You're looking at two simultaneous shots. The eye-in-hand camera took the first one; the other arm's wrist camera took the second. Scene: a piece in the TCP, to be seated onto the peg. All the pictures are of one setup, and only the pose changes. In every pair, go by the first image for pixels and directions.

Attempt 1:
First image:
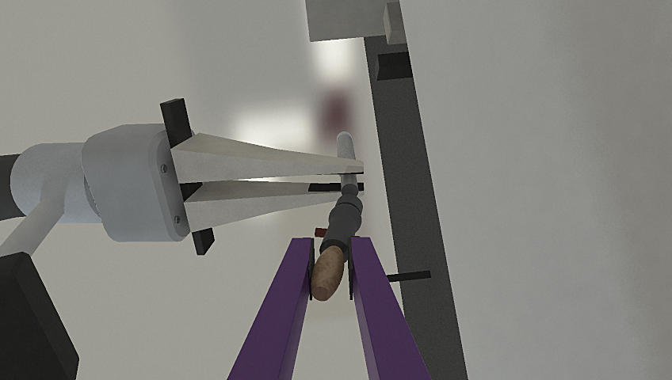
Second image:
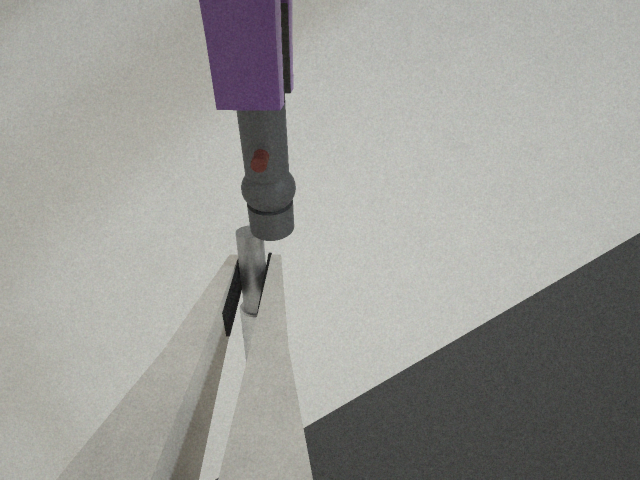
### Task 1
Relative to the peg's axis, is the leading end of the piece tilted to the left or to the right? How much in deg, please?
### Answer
11 degrees right
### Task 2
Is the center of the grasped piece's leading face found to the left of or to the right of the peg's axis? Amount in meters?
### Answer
0.001 m left
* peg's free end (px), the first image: (349,191)
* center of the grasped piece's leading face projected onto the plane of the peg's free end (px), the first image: (349,204)
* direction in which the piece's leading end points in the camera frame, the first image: [0.18, -0.40, 0.90]

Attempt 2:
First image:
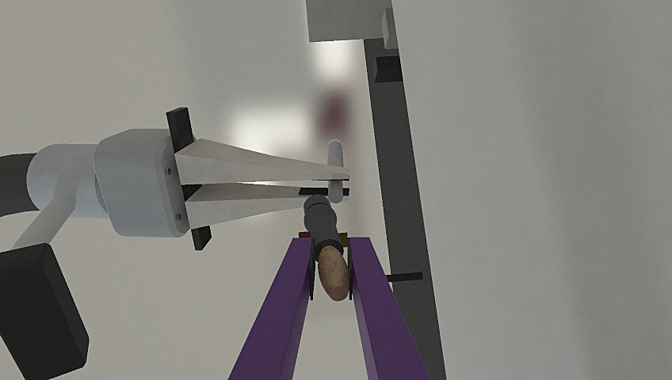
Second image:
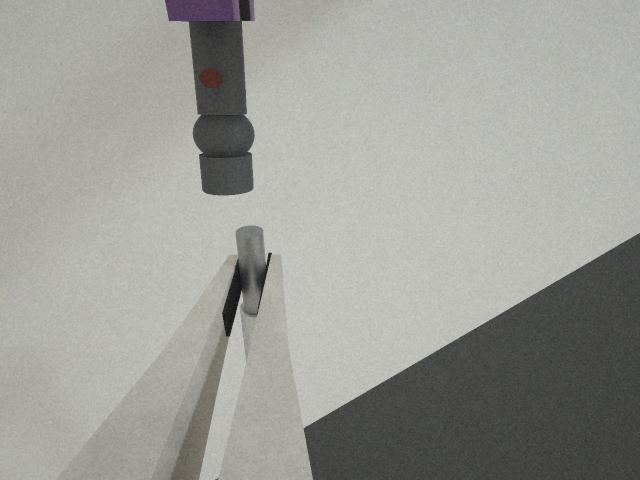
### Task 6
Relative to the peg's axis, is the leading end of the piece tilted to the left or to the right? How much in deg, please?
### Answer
9 degrees left
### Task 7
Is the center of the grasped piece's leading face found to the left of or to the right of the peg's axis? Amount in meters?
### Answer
0.011 m left
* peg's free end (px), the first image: (335,196)
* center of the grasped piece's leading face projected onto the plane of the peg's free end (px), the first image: (318,192)
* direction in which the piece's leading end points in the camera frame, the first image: [-0.16, -0.40, 0.90]

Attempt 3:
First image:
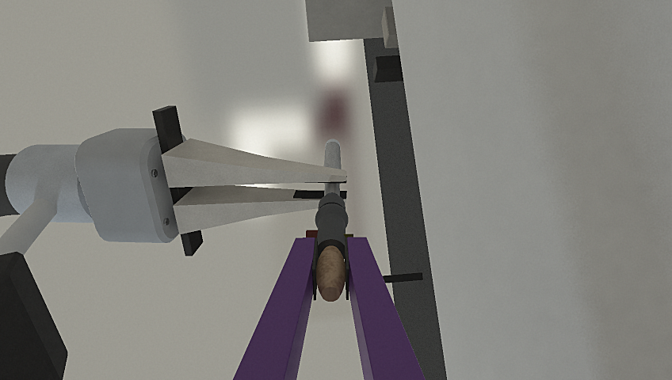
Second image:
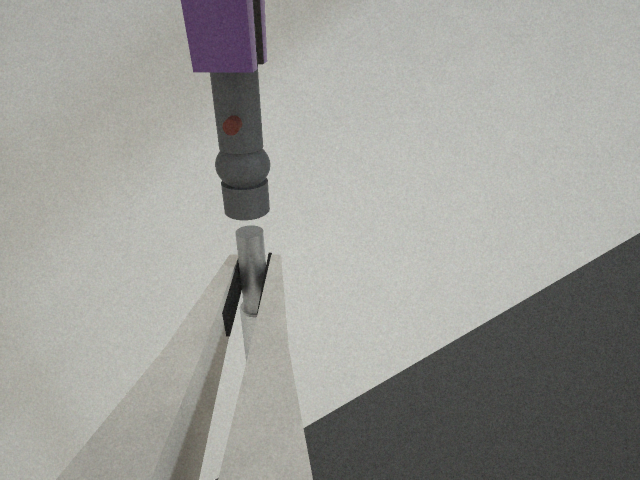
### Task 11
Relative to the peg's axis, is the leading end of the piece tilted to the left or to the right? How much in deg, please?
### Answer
0 degrees
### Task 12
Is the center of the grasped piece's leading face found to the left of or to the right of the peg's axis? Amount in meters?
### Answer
0.000 m
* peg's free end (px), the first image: (331,199)
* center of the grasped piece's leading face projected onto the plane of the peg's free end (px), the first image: (331,199)
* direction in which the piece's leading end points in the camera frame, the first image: [-0.01, -0.40, 0.92]

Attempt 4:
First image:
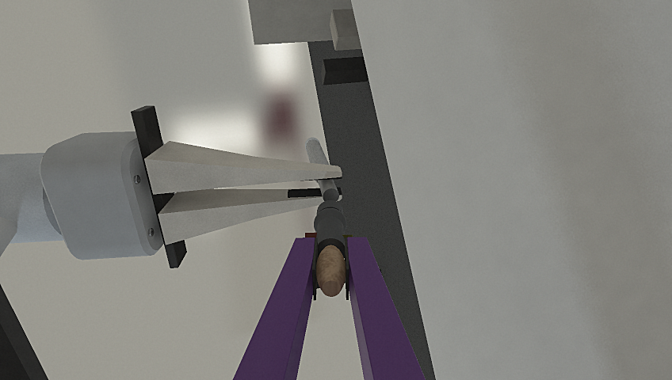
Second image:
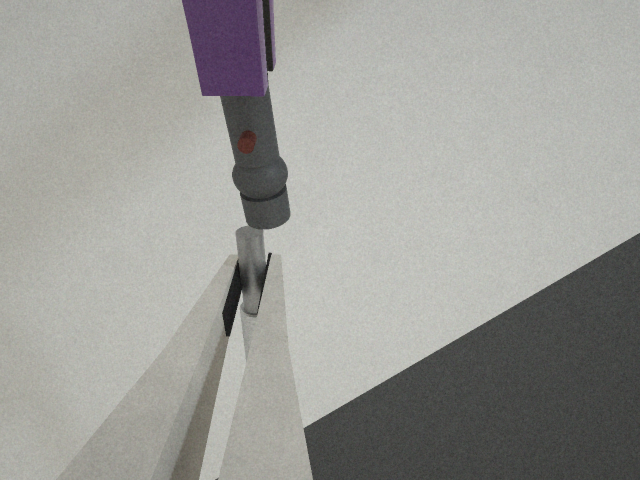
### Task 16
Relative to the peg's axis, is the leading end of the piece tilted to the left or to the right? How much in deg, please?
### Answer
6 degrees right
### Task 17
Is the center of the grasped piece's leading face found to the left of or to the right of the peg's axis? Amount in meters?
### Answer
0.004 m left
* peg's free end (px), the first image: (331,196)
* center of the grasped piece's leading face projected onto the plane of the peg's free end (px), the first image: (328,207)
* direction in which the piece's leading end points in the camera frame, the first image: [-0.02, -0.32, 0.95]

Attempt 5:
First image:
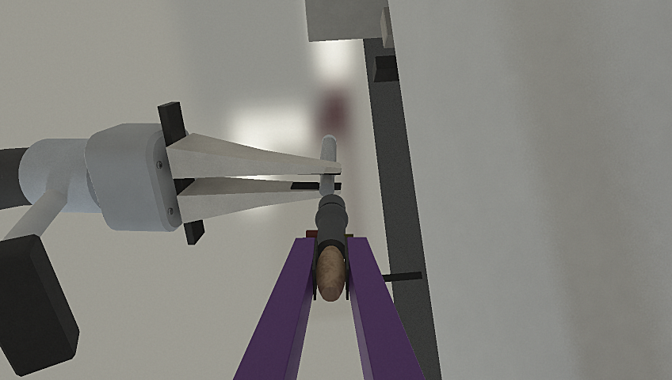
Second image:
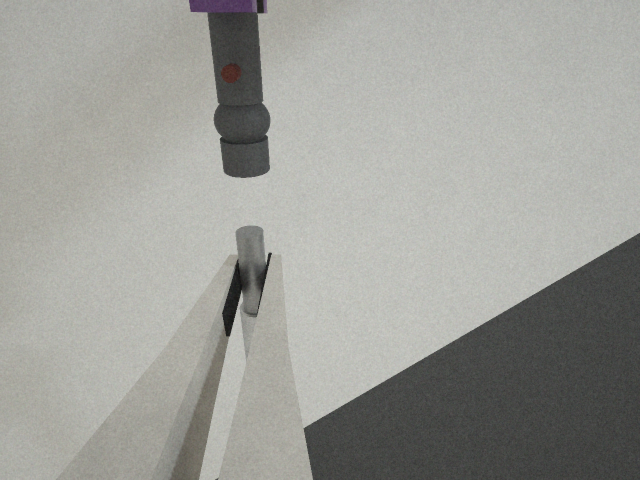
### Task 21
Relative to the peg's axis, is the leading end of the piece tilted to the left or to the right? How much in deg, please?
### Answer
0 degrees
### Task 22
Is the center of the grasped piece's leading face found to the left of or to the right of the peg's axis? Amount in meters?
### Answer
0.004 m right
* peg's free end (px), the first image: (326,190)
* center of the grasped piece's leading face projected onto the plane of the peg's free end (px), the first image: (332,190)
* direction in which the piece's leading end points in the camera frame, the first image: [-0.01, -0.40, 0.92]
